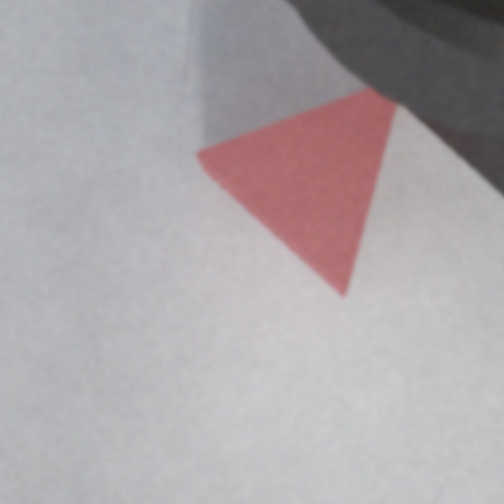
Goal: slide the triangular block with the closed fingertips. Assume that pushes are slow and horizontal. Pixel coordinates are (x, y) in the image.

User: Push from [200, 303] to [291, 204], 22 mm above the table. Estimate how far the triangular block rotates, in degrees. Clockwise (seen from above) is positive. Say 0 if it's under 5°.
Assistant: 0
